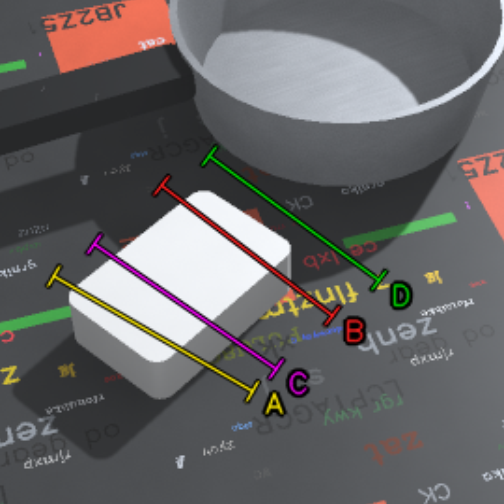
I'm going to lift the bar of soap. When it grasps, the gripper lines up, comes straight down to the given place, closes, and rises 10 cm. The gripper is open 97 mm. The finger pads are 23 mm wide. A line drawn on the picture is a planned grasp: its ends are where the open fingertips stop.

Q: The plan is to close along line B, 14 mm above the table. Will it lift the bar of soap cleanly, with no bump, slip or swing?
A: Yes.
